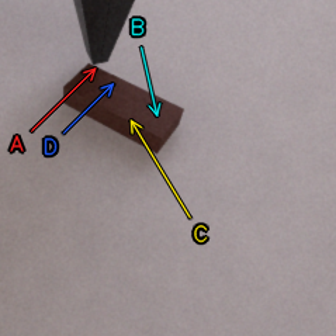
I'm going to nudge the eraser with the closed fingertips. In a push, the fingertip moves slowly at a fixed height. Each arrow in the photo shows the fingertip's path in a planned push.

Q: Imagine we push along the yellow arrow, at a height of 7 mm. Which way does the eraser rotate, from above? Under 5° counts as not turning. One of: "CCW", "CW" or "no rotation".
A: CCW
